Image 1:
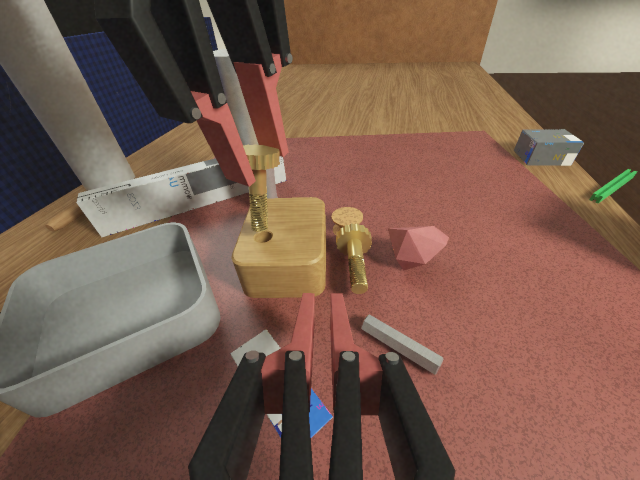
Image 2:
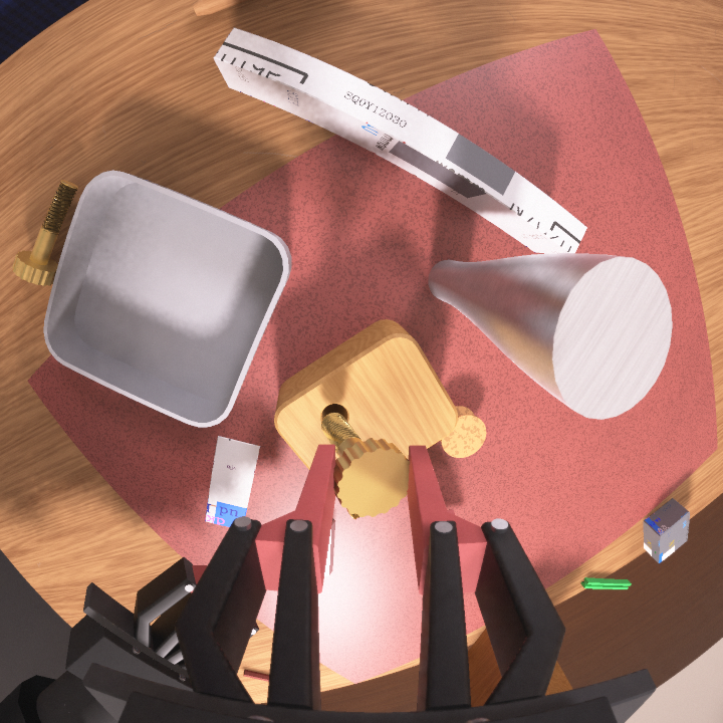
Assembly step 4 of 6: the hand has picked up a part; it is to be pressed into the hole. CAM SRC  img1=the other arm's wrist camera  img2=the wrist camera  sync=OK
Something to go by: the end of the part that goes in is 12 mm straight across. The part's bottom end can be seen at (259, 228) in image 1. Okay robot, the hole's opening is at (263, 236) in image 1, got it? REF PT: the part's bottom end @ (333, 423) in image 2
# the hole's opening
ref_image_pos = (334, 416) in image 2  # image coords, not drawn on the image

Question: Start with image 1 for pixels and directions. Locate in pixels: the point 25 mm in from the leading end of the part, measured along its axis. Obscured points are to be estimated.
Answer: (258, 195)
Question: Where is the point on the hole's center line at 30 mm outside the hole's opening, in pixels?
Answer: (255, 201)
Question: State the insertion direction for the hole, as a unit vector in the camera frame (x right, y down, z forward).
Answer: [0.05, 0.75, 0.66]
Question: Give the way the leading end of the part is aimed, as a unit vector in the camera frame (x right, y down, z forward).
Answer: [-0.06, 0.86, 0.50]
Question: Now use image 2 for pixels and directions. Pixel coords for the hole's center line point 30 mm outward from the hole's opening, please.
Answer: (339, 445)
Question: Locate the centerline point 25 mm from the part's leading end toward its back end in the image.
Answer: (349, 447)
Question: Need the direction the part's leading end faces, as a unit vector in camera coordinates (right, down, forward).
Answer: [-0.35, -0.28, 0.89]
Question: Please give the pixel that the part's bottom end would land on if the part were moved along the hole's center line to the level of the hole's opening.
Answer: (332, 416)
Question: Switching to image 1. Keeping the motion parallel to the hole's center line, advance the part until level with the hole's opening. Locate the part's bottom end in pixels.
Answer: (261, 237)
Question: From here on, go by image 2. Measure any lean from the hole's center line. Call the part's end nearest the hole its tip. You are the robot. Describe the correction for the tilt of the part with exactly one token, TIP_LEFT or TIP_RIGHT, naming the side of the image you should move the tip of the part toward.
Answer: TIP_RIGHT
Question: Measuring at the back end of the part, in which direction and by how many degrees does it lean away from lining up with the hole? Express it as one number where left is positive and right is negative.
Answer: -13°
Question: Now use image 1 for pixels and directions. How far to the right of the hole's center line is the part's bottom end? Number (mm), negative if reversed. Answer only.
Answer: -1.1
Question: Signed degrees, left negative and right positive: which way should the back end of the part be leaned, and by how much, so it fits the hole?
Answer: -9°
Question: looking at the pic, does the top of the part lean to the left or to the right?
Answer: right
